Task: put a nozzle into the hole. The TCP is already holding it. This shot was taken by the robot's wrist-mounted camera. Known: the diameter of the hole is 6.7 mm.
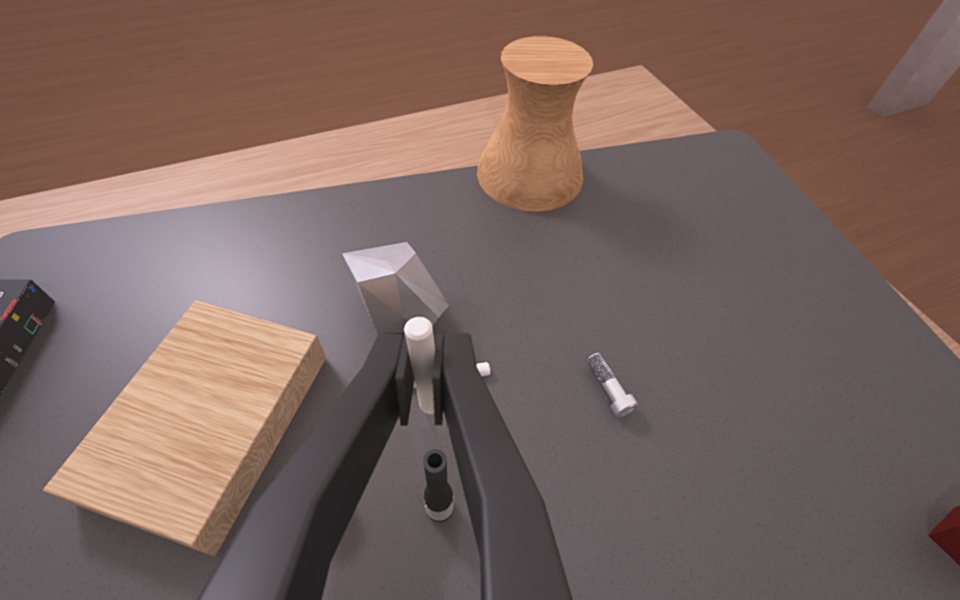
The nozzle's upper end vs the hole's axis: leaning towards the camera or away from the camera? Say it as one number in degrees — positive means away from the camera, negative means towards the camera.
2

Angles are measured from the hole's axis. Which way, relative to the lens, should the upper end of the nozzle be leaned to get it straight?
Toward the lens

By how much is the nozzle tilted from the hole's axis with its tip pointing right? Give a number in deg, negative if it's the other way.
2

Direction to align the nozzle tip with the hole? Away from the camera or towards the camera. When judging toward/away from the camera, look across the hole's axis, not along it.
Towards

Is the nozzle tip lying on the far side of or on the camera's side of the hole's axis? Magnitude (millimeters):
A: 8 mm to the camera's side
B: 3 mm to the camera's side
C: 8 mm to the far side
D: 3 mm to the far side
C

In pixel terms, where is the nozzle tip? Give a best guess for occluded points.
[437, 443]

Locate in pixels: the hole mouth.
[434, 460]

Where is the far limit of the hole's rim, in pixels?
[434, 453]

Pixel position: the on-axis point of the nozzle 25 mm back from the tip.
[433, 418]

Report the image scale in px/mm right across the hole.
2.3

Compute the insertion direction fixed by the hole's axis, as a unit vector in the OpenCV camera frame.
[-0.04, 0.59, 0.80]

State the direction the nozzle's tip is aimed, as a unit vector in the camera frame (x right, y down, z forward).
[0.00, 0.61, 0.79]

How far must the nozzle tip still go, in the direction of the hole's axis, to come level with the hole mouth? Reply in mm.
0 mm

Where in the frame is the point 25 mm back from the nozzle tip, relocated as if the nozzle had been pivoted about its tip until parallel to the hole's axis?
[435, 420]

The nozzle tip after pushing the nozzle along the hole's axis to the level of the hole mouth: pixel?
[437, 443]

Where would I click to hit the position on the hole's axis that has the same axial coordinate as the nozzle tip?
[434, 460]
